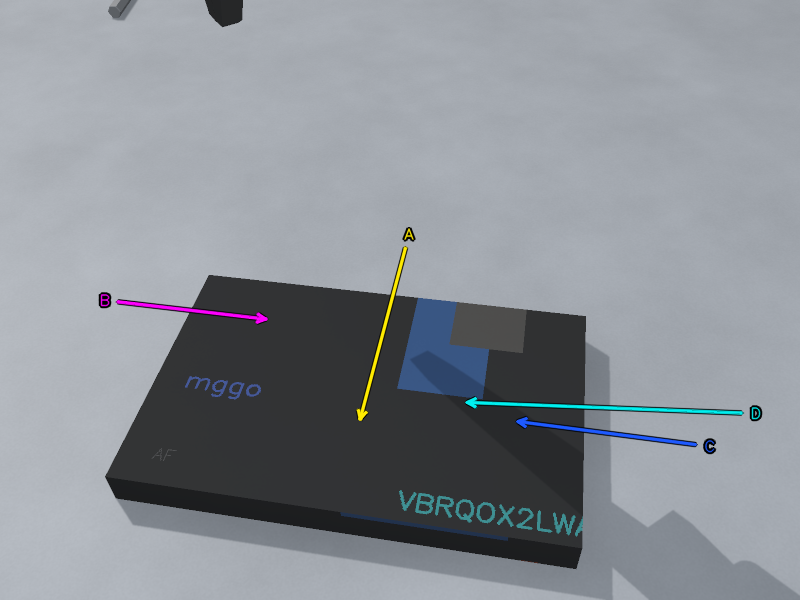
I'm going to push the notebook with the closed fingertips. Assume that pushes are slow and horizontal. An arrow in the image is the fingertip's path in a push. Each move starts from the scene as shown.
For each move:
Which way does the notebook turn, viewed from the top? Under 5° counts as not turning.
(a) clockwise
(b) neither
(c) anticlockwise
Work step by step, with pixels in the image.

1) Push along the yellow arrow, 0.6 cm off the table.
Center of mass: (366, 401)
Path: (405, 248) to (360, 418)
Looking along the push, its line passes 0.1 cm right of the center of mass.
That leaves almost no lever to turn it.
Answer: b

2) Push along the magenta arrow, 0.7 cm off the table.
Center of mass: (366, 401)
Path: (118, 301) to (265, 319)
Looking along the push, its line passes 2.9 cm left of the center of mass.
Pushing on the left turns it clockwise.
Answer: a
